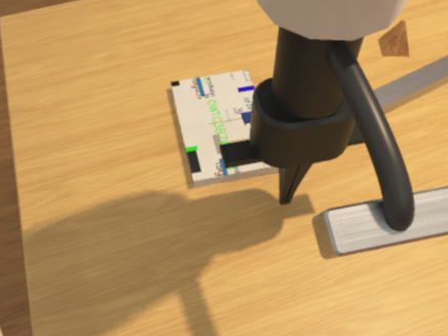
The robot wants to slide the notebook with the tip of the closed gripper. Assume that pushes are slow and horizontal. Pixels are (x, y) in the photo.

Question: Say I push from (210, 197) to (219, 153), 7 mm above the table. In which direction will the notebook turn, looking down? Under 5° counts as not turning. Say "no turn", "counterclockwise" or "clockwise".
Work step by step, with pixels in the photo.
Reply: In the photo, it goes mostly up.
The center of mass is at (223, 123).
The push's line passes through the center of mass.
Pushing up, through the center of mass, slides it with almost no turn.
Answer: no turn
